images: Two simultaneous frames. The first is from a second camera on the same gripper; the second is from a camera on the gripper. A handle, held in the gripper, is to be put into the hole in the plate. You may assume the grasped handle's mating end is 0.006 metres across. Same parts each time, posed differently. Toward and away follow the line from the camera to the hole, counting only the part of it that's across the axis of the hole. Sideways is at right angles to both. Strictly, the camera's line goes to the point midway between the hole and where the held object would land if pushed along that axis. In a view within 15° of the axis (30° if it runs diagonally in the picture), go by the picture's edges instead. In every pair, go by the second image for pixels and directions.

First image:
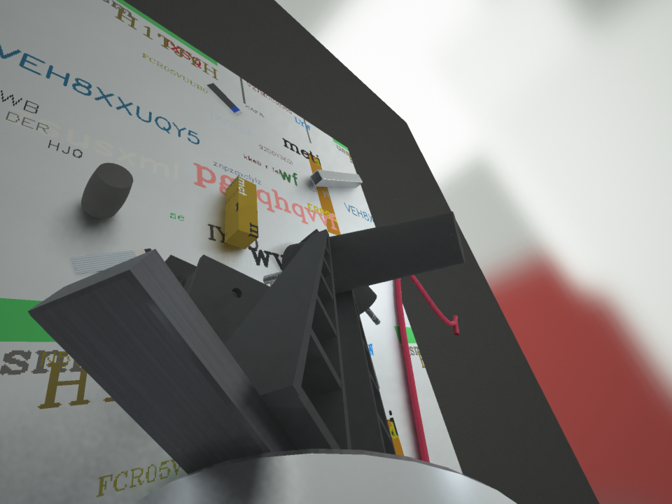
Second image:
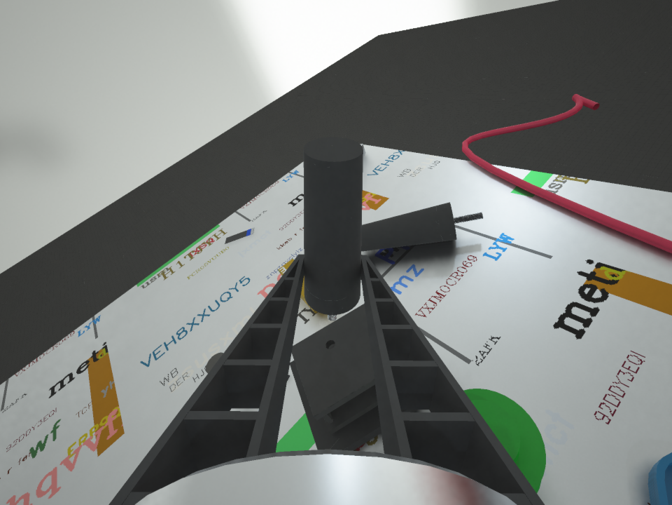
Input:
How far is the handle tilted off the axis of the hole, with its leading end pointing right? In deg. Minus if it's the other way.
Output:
-19
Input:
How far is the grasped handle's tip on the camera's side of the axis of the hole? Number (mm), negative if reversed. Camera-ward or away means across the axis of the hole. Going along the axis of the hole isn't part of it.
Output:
-6.2

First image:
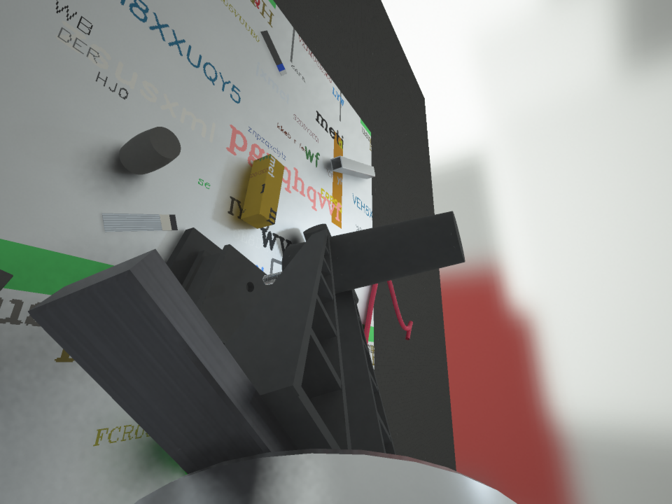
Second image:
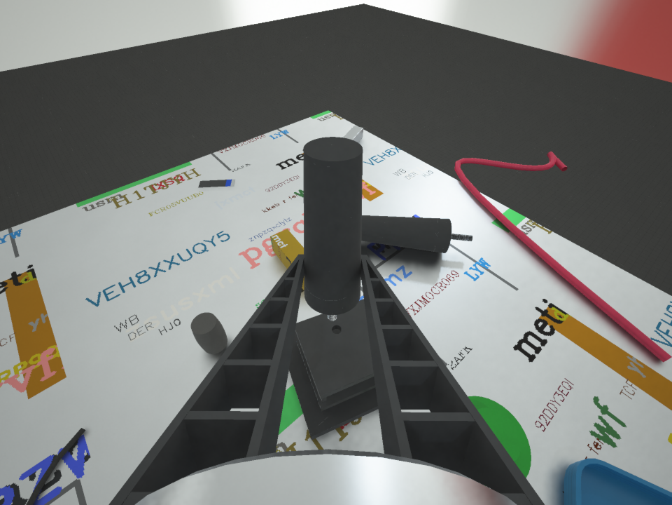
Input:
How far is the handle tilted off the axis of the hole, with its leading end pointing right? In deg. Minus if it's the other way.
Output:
0
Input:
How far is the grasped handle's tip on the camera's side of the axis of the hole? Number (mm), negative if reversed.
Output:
-0.4

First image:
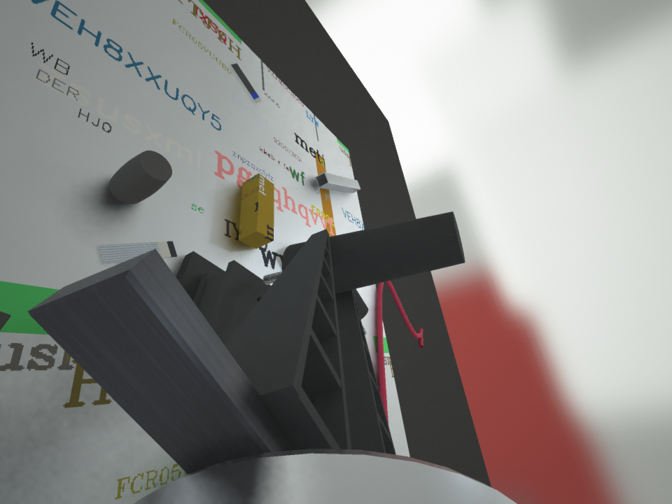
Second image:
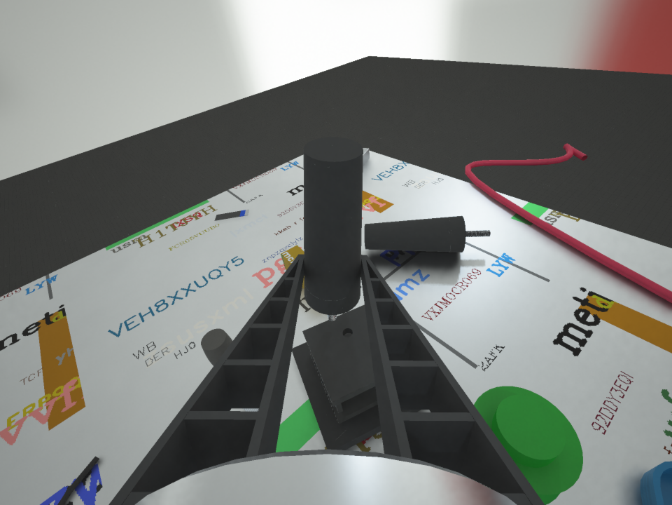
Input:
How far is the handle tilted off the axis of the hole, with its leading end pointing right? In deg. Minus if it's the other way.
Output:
-8
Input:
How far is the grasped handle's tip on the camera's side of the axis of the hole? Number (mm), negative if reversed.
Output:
-8.9

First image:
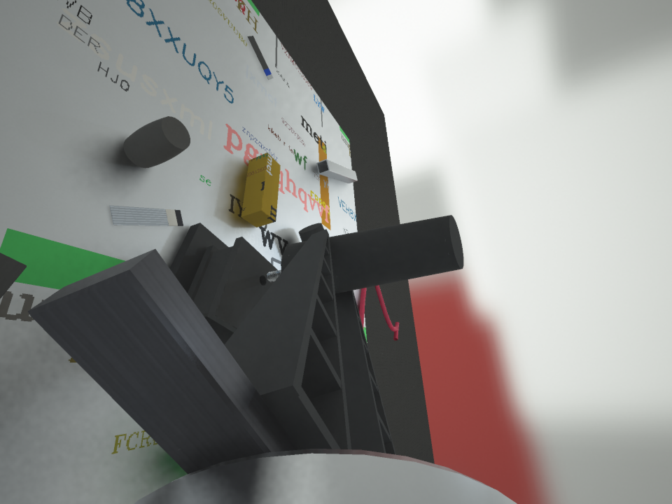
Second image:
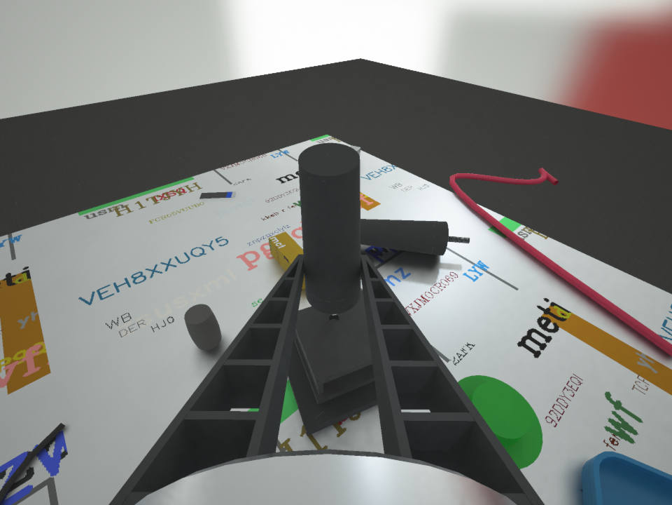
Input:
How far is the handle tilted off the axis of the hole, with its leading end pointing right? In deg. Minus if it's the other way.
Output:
1
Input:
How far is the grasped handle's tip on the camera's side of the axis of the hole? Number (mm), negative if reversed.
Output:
-2.1

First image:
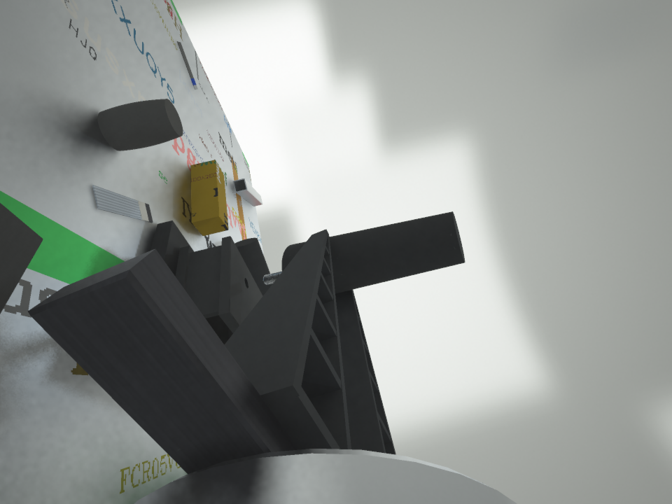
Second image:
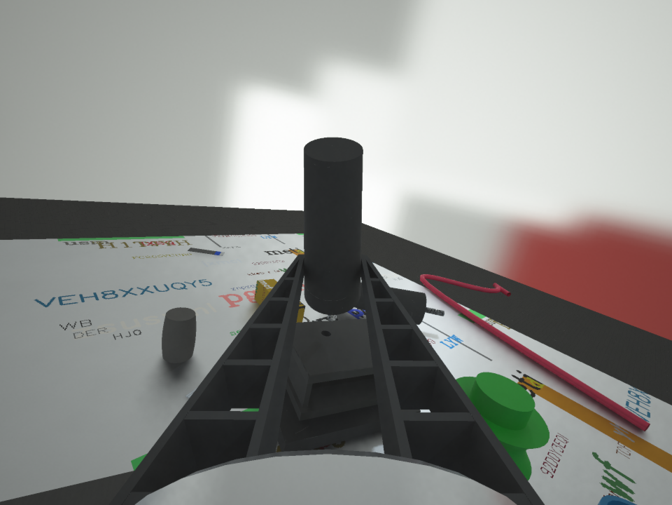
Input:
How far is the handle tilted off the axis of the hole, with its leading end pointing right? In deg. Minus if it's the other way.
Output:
8
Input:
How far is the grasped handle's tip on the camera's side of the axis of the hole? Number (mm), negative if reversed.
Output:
-2.1

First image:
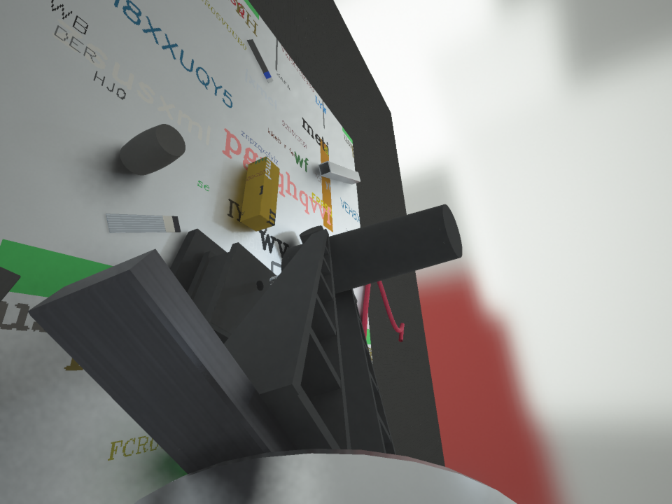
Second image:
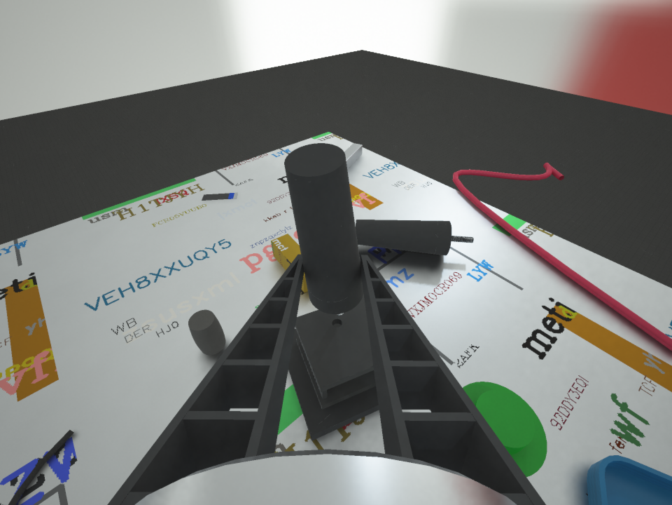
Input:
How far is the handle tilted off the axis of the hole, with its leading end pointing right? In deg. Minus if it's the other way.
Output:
5
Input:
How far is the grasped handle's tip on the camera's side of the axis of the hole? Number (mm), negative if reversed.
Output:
-4.2
